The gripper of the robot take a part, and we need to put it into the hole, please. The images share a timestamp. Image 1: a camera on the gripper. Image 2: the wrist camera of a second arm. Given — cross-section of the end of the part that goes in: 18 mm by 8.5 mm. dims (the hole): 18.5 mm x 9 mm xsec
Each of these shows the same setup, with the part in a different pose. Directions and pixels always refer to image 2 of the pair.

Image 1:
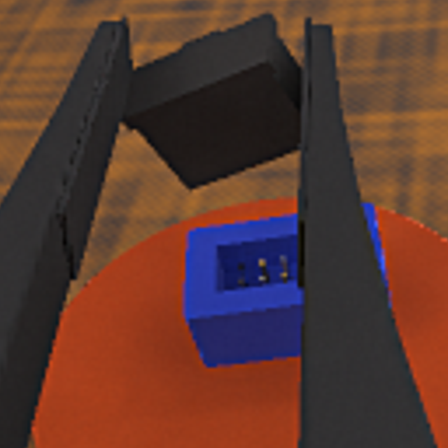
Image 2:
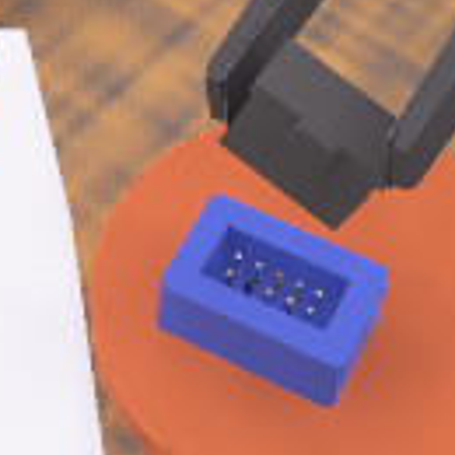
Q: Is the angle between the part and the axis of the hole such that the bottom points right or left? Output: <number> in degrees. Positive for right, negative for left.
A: -18
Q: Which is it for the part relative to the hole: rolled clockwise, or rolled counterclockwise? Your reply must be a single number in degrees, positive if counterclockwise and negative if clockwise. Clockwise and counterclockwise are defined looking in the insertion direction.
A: -4
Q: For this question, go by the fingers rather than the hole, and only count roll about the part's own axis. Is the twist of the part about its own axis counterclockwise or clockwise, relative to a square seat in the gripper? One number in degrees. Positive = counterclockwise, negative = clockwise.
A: 2
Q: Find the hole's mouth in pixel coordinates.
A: (275, 276)
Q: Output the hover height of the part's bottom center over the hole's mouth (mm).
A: 22.1

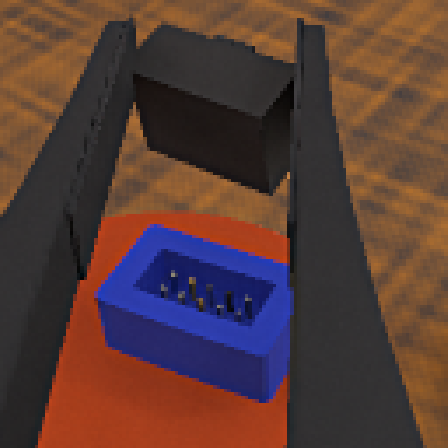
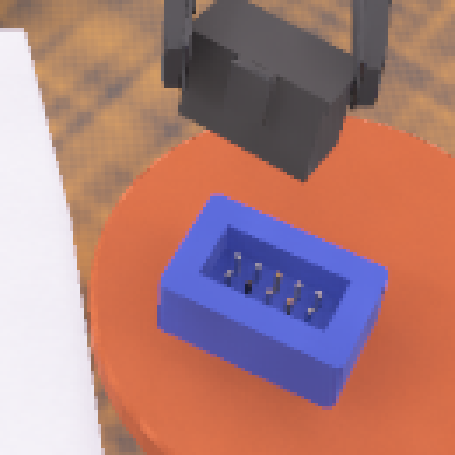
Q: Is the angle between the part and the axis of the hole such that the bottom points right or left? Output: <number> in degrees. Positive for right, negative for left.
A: -4
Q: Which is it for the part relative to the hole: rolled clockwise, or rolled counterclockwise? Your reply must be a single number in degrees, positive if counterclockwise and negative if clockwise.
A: -7
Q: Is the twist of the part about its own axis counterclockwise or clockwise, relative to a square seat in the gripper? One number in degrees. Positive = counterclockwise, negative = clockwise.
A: -28
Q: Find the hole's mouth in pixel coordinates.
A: (275, 276)
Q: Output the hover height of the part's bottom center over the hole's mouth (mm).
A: 27.7

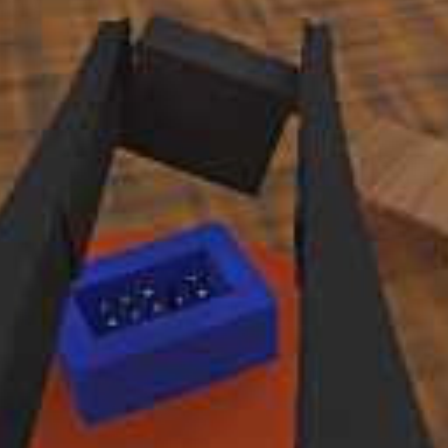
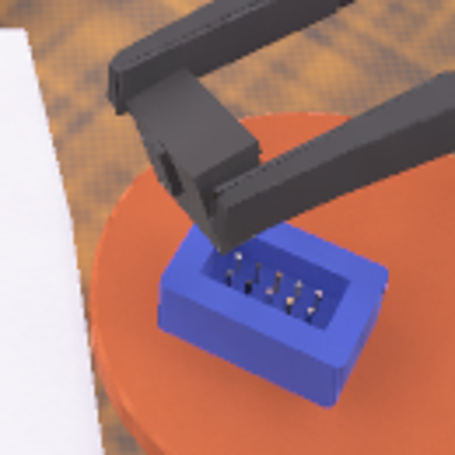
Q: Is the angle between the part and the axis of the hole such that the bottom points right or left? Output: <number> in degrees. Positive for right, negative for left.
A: 20
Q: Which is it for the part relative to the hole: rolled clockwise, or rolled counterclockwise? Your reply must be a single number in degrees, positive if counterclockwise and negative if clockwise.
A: -34
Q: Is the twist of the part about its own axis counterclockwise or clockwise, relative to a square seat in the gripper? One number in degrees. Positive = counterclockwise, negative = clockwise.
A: -3
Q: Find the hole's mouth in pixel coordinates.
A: (275, 276)
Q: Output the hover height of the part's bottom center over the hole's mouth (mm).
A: 16.4
